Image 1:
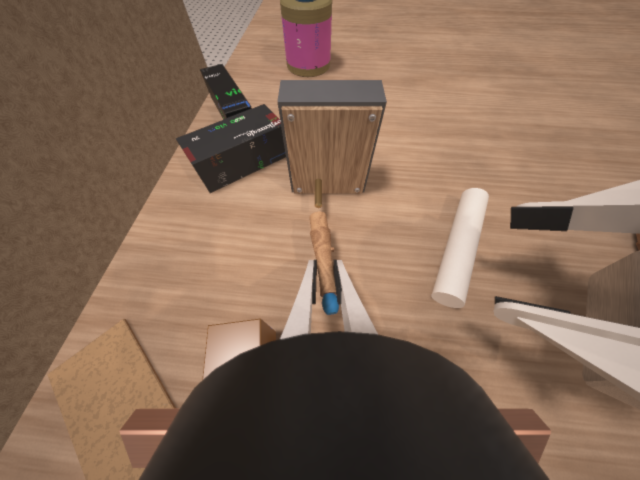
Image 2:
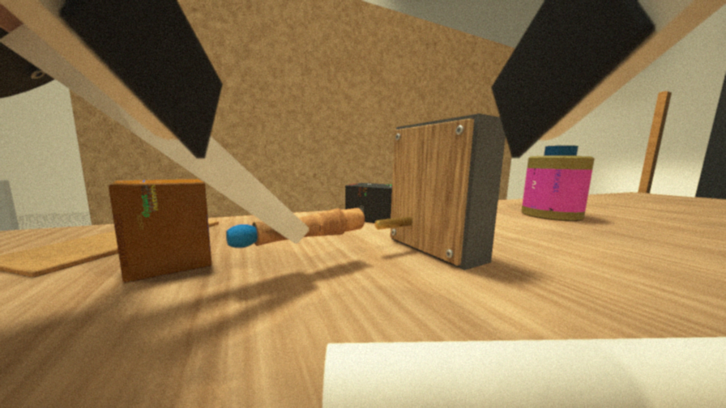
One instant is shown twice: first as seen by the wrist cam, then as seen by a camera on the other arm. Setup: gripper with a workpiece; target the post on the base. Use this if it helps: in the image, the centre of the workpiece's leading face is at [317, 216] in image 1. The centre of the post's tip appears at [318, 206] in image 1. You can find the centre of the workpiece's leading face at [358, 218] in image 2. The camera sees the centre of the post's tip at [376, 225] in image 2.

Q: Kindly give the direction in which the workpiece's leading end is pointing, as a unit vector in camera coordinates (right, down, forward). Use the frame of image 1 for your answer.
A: [-0.12, -0.87, 0.48]
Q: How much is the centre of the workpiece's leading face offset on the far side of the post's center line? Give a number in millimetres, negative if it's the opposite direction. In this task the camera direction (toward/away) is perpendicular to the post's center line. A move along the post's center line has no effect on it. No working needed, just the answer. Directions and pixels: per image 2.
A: -1
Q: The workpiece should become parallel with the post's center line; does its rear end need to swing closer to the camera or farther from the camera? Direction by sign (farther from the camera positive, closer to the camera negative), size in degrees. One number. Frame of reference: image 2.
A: 7
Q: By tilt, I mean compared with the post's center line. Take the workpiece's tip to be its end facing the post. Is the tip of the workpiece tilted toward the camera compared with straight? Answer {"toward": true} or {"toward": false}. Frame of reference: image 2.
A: {"toward": false}
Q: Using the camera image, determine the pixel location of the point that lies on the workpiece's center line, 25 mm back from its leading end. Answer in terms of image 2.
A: [322, 224]
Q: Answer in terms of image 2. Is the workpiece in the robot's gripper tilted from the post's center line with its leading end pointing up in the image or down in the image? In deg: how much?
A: 2° up
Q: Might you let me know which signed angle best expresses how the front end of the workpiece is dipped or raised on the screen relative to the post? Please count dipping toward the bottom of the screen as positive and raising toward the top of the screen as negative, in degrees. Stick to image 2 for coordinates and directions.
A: -2°
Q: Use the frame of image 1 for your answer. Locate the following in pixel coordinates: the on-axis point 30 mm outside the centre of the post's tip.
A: [318, 238]
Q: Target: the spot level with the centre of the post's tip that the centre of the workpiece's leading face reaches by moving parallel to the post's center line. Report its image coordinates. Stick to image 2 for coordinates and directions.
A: [376, 216]
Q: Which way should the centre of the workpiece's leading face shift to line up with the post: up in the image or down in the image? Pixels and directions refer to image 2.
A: down
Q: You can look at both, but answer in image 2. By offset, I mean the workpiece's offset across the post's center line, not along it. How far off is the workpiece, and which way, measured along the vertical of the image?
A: 5 mm toward the top
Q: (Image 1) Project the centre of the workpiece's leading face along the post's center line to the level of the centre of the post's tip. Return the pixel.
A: [317, 202]
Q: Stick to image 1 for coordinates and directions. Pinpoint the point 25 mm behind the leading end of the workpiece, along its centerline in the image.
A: [322, 245]
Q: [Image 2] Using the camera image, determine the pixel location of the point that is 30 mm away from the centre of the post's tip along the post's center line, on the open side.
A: [333, 230]
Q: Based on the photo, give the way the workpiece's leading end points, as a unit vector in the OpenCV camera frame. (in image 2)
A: [0.79, -0.09, 0.61]
